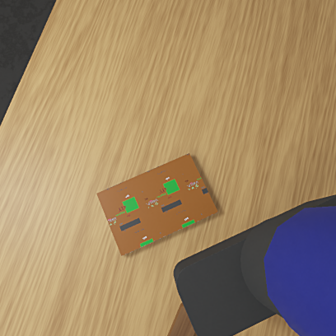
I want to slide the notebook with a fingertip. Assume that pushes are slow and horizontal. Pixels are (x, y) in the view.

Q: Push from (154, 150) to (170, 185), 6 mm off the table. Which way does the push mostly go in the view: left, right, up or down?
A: down

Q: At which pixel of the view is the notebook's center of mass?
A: (156, 203)

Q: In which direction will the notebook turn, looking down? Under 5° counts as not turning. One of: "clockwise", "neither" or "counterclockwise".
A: clockwise
